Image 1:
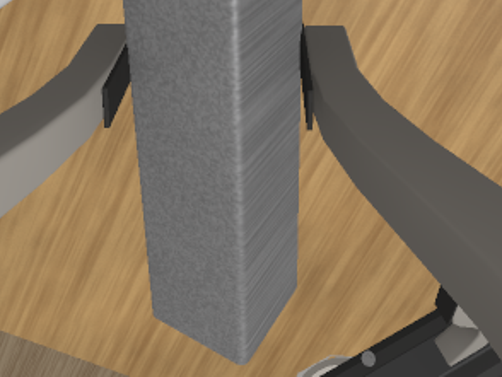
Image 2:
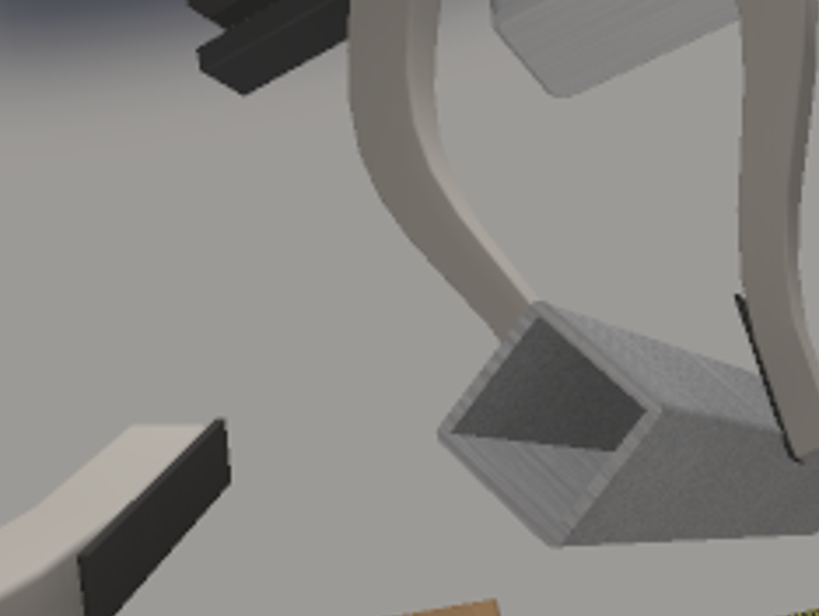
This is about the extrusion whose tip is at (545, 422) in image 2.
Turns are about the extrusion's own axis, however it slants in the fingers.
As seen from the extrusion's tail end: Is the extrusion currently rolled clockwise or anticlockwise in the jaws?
Clockwise
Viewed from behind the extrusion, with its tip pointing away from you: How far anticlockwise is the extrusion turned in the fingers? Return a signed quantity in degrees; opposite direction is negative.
-30
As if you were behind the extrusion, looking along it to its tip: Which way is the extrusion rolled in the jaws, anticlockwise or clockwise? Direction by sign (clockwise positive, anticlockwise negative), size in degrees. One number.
30
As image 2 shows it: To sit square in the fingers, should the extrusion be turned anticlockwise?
No
